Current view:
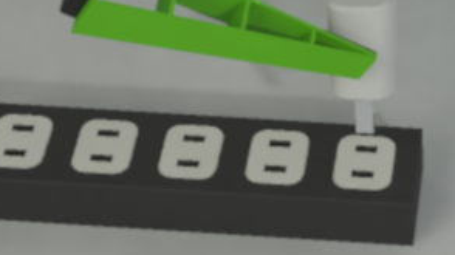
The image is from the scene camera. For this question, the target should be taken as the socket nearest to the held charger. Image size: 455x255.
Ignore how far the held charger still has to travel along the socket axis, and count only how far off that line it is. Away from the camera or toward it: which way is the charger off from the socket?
away

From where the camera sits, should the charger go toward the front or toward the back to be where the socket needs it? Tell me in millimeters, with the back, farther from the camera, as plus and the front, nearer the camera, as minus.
-6 mm

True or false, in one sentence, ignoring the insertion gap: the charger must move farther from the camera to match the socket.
False, it must not move farther from the camera.

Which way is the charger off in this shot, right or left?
It's off to the right.

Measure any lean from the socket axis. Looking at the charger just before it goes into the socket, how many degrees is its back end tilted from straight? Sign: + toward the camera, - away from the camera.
-12°

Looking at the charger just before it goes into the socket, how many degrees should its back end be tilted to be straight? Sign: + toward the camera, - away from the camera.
+12°
